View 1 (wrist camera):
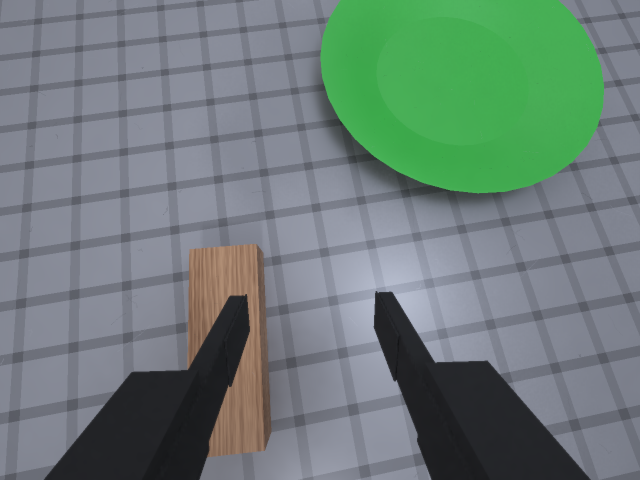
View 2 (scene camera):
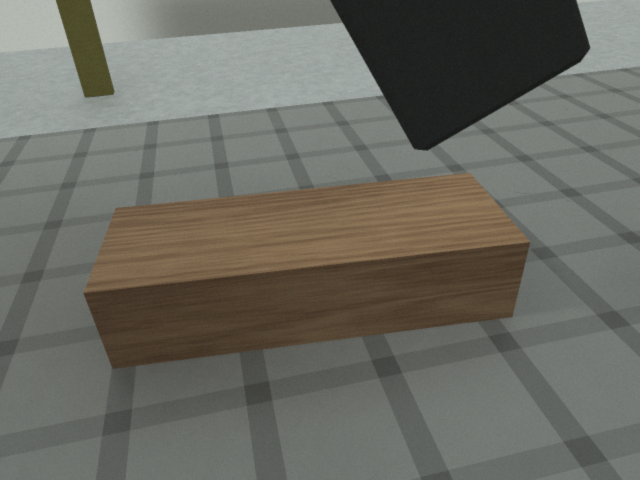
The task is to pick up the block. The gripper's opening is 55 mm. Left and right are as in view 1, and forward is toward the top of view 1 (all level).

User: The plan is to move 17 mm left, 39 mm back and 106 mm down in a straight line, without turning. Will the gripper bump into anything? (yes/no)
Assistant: yes
